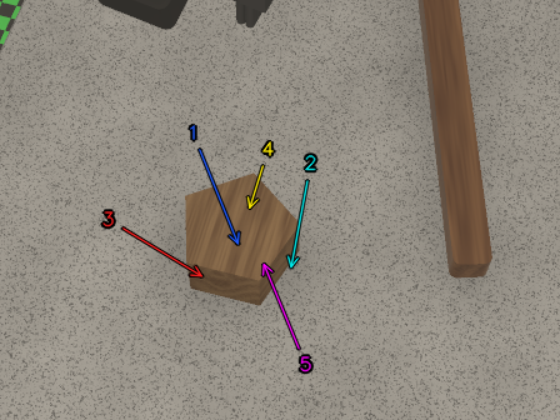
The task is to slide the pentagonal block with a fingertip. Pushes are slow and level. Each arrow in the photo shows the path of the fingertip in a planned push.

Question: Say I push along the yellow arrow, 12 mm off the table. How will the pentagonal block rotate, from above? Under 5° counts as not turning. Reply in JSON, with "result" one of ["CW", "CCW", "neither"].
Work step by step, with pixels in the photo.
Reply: The push goes from (263, 165) to (249, 207).
In the photo, it goes mostly down.
The center of mass is at (238, 240). Projected to the push's height, it's at (238, 245).
The push's line passes through the center of mass.
Pushing down, through the center of mass, slides it with almost no turn.
Answer: {"result": "neither"}
